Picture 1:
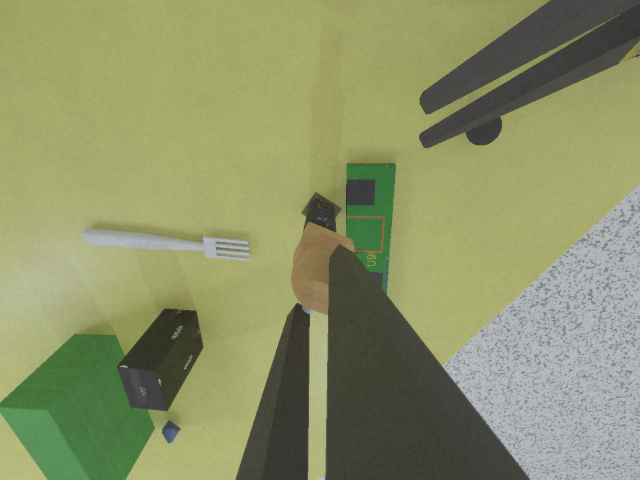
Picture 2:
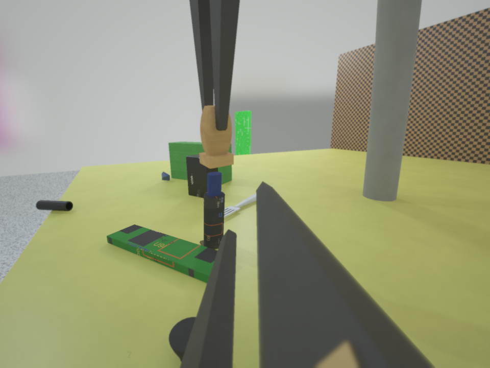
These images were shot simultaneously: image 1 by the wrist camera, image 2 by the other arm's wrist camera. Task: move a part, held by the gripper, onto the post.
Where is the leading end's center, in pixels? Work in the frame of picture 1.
(323, 247)
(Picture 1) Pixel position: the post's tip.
(318, 247)
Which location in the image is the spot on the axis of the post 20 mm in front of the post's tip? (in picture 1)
(317, 261)
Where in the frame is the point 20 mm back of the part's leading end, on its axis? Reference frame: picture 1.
(323, 264)
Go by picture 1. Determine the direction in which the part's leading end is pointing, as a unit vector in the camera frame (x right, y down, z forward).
[0.01, -0.36, 0.93]
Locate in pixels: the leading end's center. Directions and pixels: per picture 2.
(216, 163)
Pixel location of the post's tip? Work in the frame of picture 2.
(214, 173)
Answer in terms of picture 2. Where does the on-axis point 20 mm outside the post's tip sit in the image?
(215, 152)
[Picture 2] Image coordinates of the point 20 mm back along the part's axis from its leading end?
(216, 141)
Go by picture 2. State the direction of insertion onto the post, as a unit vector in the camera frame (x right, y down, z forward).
[-0.07, 0.92, 0.37]
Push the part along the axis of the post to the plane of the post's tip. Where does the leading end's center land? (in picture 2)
(216, 175)
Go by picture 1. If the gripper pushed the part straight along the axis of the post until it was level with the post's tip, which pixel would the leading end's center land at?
(323, 240)
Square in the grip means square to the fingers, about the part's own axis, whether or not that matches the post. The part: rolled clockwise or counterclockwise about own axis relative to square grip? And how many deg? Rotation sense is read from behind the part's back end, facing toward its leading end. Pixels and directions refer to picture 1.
10° counterclockwise
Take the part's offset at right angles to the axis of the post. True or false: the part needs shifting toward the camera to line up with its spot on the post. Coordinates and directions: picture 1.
False
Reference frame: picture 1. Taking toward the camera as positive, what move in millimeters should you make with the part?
-4 mm
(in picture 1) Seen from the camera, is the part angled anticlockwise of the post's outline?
Yes
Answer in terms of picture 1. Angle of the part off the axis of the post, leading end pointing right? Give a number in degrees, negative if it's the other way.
-1
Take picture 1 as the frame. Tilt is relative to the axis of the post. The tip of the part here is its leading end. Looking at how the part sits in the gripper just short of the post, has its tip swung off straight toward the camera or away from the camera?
Its tip has swung 2° toward the camera.
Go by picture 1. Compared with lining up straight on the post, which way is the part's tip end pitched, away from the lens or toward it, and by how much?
Toward the lens, 2°
